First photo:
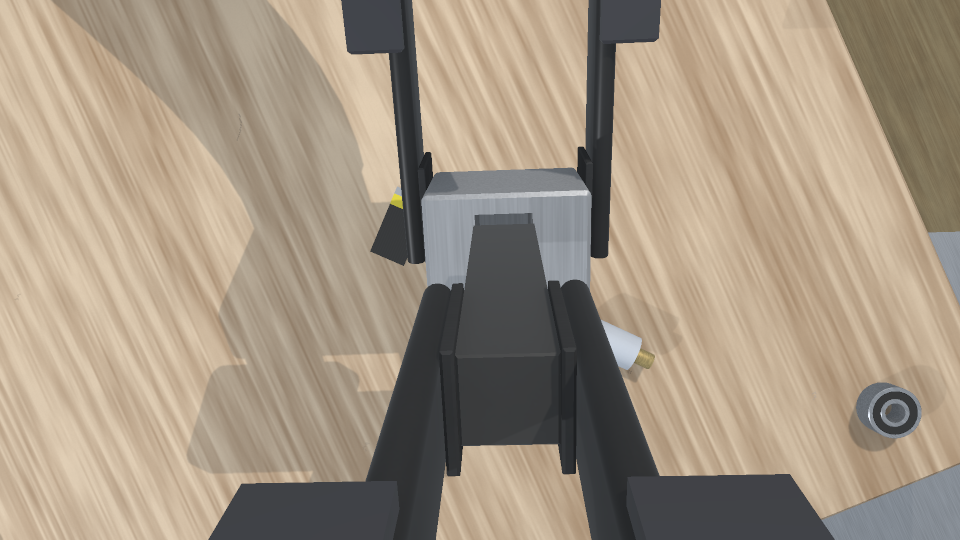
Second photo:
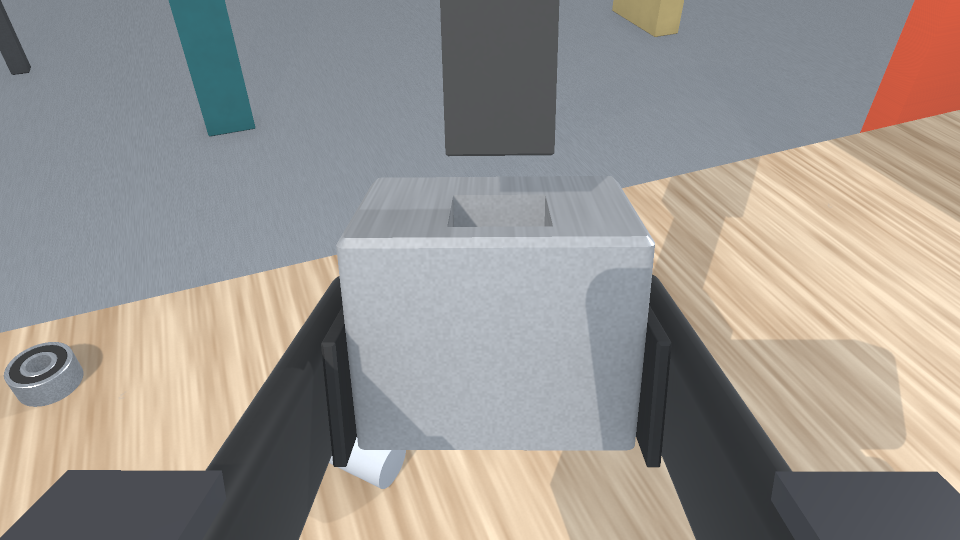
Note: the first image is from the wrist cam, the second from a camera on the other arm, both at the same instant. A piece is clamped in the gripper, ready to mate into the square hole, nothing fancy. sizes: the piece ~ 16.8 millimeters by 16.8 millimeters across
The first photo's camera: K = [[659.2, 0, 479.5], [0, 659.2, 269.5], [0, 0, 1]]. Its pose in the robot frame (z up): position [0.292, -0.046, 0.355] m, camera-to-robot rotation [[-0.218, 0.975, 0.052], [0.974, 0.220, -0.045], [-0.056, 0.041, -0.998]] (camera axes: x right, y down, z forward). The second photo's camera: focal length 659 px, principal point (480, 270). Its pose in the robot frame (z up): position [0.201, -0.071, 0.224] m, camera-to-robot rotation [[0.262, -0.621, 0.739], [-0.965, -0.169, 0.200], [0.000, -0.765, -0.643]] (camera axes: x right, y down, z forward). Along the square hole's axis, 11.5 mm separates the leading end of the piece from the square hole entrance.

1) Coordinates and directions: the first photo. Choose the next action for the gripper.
It's lined up and straight, so guide it straight in.
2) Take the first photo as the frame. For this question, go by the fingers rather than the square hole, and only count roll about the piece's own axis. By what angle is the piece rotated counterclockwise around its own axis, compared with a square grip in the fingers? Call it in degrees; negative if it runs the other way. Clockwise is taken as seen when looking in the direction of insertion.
0
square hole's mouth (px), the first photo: (504, 241)
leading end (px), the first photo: (504, 253)
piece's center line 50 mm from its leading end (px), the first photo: (506, 323)
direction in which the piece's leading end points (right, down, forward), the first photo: [0.03, -0.32, 0.95]
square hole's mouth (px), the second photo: (499, 209)
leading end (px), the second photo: (499, 143)
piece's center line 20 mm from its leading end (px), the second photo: (499, 15)
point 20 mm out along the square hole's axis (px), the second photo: (499, 91)
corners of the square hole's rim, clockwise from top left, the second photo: (453, 195), (545, 194), (552, 226), (447, 226)
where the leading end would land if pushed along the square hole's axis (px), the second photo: (499, 209)
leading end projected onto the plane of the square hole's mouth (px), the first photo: (504, 241)
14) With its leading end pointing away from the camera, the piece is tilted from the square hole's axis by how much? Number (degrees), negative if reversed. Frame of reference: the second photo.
0
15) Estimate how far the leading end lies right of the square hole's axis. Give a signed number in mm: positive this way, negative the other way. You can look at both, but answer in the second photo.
0
